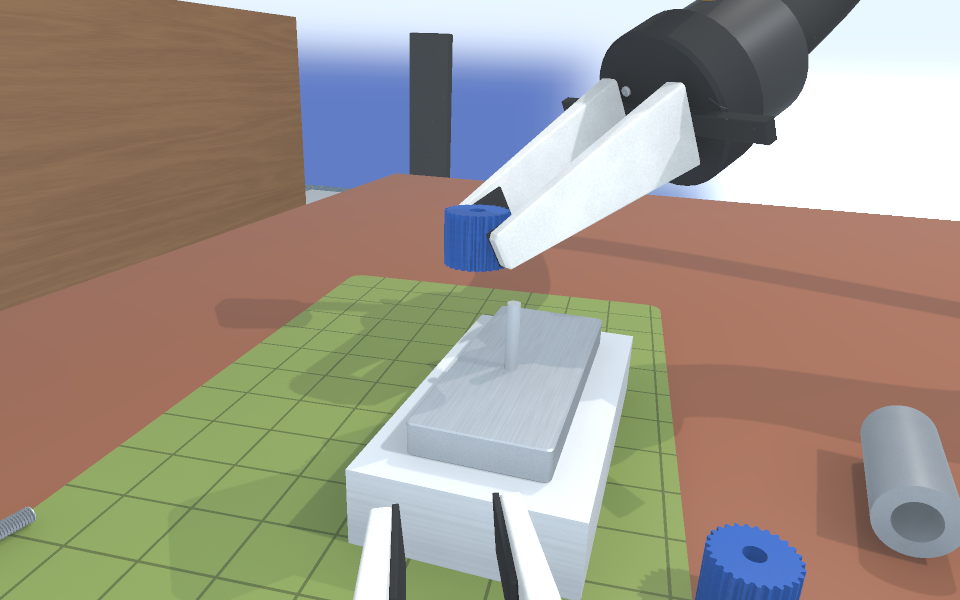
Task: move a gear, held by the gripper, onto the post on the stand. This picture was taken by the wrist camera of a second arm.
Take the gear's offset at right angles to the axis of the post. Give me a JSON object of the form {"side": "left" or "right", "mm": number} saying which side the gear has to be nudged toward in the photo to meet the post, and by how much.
{"side": "right", "mm": 16}
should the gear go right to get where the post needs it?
yes
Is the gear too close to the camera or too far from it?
Too far
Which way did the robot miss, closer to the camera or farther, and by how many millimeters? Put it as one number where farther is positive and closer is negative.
+33 mm
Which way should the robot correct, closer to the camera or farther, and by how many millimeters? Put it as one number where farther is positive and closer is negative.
-33 mm
